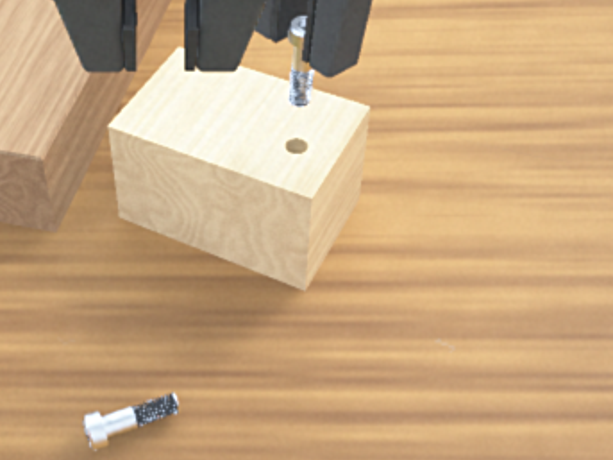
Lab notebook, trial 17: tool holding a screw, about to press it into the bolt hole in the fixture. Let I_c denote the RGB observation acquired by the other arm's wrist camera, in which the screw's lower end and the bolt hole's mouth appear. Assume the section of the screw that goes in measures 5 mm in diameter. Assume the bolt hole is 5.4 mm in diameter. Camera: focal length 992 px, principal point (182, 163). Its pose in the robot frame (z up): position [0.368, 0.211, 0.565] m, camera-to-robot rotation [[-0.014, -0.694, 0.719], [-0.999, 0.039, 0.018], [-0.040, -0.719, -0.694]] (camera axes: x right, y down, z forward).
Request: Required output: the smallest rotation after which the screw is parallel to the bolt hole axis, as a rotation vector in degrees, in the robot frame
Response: [-3, -2, 0]
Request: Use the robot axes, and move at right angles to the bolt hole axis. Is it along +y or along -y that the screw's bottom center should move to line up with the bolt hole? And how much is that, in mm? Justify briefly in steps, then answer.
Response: Move right ≈ 0.0 mm, along [-0.13, -0.99, 0.00]
Move farther from the camera ≈ -0.1 mm, along [0.99, -0.13, 0.00]
y: 0.0 × -0.99 + -0.1 × -0.13 = 0.0 mm
=> 0.0 mm
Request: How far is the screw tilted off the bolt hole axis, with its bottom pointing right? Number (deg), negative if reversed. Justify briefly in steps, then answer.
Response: Bottom at (298, 101)
10 mm back along its center line: (303, 64)
If it were straight, that would be at (300, 65)
The difference has a component of 2.2 px right
At about 4.72 px/mm, that's 2.2 / 4.72 = 0.5 mm
Its tail end leans asin(0.5 / 10) = 3° that way, so its bottom points left
=> -3
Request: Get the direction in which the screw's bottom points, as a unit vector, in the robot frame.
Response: [-0.04, 0.05, -1.00]
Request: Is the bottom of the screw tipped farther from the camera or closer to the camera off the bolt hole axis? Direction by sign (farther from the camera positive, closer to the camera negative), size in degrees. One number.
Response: -3
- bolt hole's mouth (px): (296, 146)
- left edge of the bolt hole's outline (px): (284, 145)
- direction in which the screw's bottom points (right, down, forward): [-0.01, 0.75, 0.66]
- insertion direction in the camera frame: [0.04, 0.72, 0.69]
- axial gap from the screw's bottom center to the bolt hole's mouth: 13.4 mm
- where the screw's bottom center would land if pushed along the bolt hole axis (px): (296, 145)
